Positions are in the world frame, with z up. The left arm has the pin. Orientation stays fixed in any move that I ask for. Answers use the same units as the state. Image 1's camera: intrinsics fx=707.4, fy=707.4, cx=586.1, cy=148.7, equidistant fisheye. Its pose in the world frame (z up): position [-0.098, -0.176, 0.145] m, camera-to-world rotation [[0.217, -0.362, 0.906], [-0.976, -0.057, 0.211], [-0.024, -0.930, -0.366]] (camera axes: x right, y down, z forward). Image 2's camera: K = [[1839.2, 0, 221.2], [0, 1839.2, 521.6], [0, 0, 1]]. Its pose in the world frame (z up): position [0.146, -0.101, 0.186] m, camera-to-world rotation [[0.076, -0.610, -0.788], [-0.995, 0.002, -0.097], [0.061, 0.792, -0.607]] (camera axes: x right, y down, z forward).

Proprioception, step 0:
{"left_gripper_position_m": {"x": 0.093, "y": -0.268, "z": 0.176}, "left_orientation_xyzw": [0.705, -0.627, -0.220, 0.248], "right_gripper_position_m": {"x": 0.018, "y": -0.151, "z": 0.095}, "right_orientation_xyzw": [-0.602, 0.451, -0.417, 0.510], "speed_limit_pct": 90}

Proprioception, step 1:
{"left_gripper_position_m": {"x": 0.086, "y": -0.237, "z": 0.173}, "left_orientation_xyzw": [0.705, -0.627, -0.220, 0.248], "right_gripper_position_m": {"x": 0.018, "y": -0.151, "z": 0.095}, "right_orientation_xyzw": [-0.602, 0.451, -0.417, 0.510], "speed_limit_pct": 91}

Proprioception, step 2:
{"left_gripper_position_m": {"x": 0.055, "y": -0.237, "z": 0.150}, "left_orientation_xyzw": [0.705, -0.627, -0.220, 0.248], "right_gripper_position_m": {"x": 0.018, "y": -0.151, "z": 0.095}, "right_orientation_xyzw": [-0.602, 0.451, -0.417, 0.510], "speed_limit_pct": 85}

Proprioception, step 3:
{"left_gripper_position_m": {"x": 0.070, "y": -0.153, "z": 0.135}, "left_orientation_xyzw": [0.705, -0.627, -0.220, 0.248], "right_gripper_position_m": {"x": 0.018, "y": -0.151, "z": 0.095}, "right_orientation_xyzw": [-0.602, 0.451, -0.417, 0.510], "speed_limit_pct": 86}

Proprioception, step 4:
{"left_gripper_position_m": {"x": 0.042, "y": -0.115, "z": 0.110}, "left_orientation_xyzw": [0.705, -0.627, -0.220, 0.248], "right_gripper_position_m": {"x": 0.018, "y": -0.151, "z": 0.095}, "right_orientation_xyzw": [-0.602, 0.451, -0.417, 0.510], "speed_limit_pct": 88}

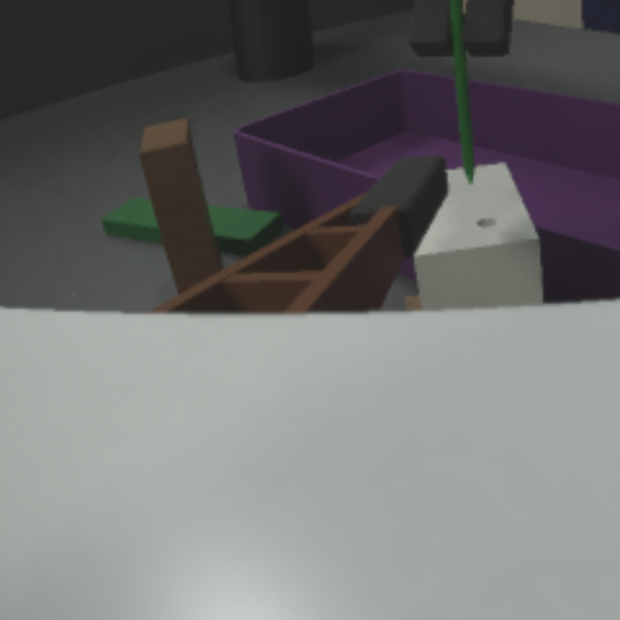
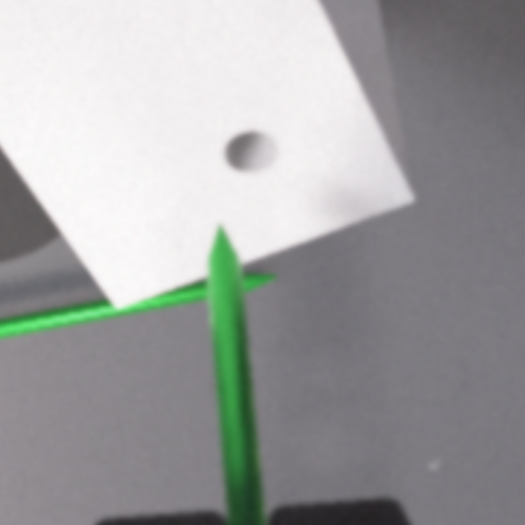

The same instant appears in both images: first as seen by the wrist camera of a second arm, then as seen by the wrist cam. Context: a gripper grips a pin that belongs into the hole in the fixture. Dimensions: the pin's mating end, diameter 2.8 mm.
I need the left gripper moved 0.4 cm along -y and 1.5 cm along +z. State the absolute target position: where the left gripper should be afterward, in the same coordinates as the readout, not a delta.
{"x": 0.042, "y": -0.119, "z": 0.125}
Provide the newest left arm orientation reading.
[0.705, -0.627, -0.220, 0.248]
